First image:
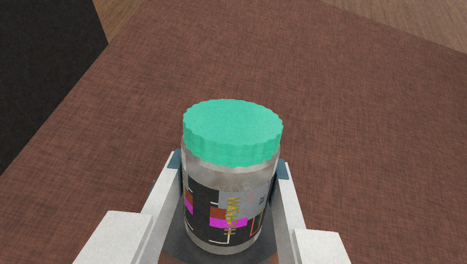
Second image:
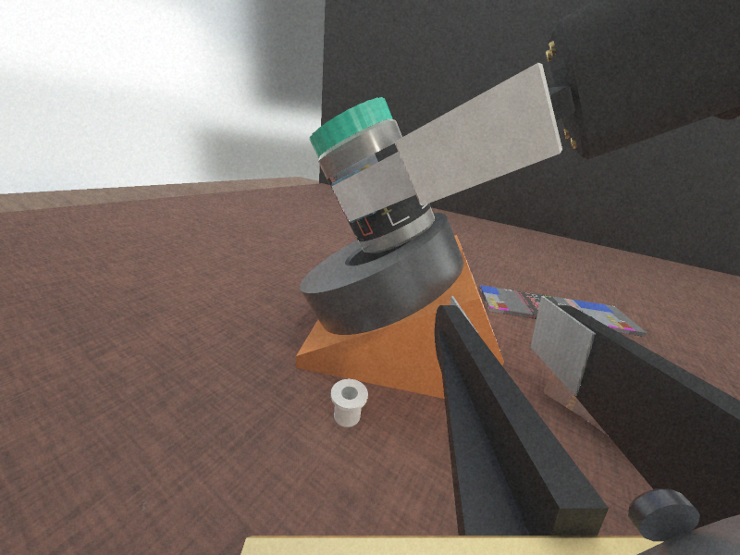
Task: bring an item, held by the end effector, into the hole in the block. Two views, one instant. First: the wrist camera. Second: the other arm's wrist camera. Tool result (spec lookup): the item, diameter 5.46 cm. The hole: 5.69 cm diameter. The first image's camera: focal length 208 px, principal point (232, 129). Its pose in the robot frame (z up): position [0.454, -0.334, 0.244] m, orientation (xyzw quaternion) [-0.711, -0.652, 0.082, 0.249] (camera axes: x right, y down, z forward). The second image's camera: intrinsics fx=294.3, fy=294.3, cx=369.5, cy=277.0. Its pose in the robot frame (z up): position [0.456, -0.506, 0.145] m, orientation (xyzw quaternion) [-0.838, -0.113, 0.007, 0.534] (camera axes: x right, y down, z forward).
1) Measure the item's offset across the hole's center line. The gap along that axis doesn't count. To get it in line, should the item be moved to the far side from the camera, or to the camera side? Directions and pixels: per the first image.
To the far side from the camera, 14.5 mm.
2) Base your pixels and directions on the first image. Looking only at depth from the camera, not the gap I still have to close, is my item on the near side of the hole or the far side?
It's on the near side.
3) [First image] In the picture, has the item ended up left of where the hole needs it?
No
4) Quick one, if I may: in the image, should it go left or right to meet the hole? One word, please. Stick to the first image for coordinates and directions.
left
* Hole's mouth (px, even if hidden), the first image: (223, 203)
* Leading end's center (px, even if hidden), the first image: (223, 217)
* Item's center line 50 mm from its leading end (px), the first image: (229, 162)
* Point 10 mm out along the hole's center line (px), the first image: (224, 193)
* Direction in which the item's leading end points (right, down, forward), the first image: [-0.09, 0.86, 0.50]
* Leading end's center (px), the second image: (398, 235)
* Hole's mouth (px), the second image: (382, 244)
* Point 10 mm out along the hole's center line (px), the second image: (376, 232)
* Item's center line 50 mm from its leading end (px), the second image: (367, 167)
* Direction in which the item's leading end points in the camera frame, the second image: [0.43, 0.85, 0.31]
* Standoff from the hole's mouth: 2.0 mm
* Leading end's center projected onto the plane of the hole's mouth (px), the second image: (399, 238)
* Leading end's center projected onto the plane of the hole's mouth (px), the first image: (223, 219)
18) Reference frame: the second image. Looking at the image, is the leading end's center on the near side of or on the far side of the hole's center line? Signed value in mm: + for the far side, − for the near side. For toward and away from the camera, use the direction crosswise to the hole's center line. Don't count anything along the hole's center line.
-5.9
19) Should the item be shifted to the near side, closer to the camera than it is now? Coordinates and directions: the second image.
No
